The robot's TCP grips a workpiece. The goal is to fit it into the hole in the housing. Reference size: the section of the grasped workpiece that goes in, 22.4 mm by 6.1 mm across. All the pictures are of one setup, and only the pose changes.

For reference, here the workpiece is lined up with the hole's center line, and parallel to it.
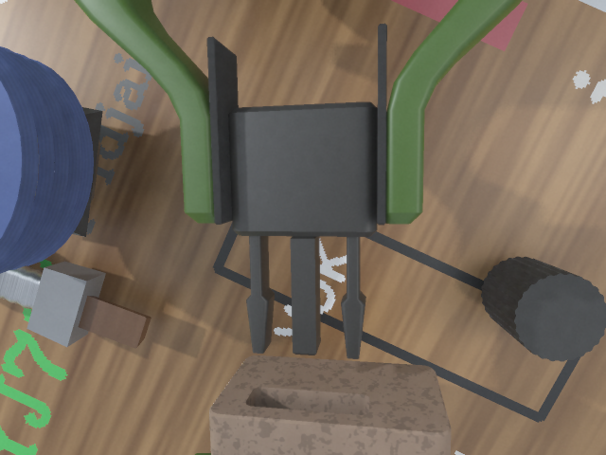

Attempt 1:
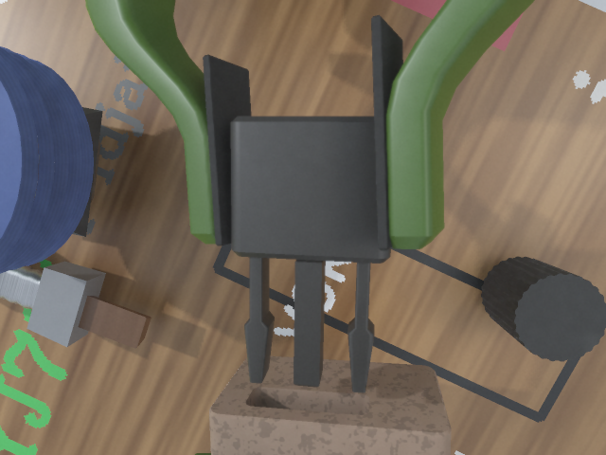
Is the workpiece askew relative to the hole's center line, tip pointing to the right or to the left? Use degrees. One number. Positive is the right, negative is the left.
-2

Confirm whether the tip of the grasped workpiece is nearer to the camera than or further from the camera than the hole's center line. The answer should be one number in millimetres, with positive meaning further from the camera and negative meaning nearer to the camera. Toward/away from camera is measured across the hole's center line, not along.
-6.4
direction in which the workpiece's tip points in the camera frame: [-0.02, 0.99, 0.15]

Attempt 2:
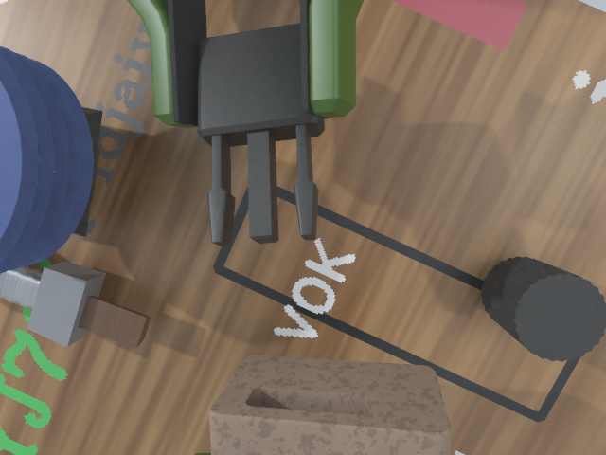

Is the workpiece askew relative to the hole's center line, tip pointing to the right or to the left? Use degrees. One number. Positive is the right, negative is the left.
1

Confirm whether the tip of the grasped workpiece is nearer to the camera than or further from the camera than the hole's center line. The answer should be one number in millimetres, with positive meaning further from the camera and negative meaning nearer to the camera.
6.3
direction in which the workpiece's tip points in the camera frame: [0.04, 0.98, -0.21]

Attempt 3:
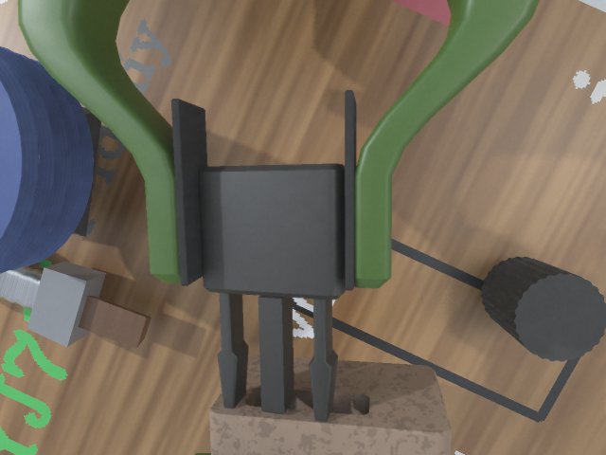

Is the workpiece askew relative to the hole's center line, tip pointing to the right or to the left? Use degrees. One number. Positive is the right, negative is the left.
0

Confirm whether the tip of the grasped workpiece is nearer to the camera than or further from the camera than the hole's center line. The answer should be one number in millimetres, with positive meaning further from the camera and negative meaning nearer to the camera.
-2.1
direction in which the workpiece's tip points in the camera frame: [0.02, 0.99, 0.12]

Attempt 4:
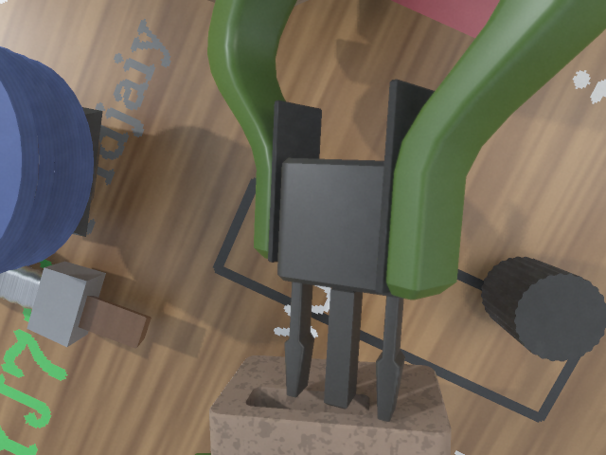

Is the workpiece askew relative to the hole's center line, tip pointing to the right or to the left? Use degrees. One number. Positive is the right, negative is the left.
-4

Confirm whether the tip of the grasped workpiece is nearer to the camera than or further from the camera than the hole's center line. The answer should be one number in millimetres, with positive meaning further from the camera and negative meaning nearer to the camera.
-1.6
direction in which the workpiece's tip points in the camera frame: [-0.05, 0.99, 0.11]

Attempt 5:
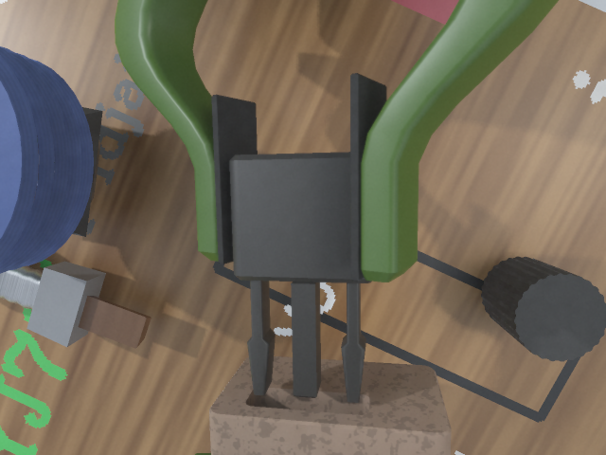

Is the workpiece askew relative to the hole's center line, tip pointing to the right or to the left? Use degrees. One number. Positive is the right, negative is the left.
0

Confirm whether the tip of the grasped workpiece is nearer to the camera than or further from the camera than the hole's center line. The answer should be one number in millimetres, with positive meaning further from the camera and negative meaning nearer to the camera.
-0.3
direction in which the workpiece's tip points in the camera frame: [0.02, 0.99, 0.12]

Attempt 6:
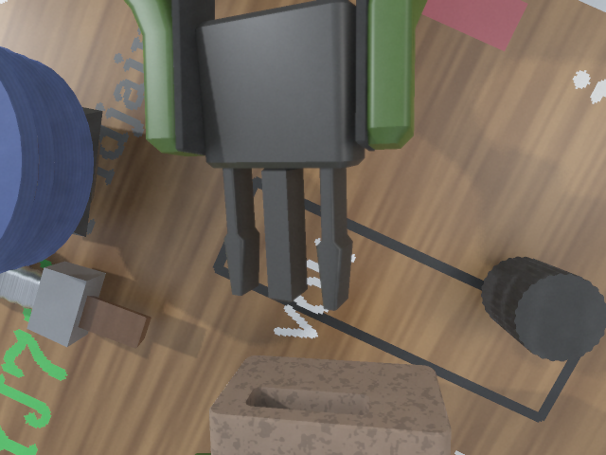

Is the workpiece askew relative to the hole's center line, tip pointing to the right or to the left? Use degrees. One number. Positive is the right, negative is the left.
1

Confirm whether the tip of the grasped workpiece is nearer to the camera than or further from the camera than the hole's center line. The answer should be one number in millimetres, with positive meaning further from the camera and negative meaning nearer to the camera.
-6.1
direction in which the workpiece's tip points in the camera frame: [0.04, 0.98, 0.21]

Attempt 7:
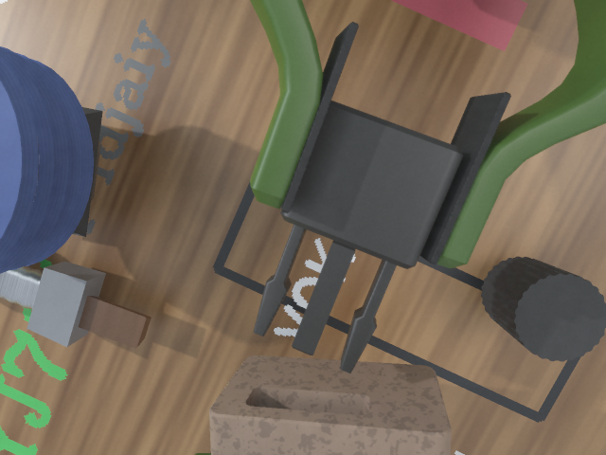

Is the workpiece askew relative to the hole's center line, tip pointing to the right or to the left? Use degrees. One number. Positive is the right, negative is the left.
-22

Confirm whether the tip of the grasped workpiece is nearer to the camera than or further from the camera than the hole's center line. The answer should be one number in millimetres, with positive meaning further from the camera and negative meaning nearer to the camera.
1.8
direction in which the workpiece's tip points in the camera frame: [-0.35, 0.92, 0.16]
